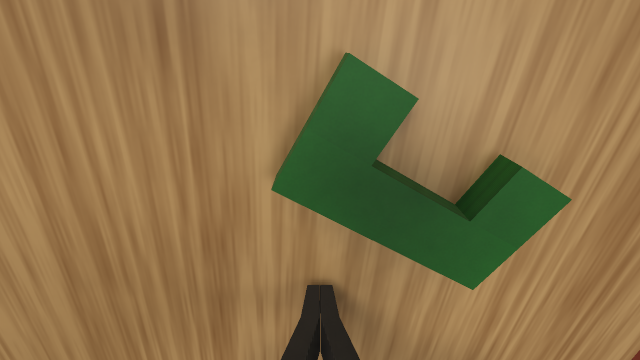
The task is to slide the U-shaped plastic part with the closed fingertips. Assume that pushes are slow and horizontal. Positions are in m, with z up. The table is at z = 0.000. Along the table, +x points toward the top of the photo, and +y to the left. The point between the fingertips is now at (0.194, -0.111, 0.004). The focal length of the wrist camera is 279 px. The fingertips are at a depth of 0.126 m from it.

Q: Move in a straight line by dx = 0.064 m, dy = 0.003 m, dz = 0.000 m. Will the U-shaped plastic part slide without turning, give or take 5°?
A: No.
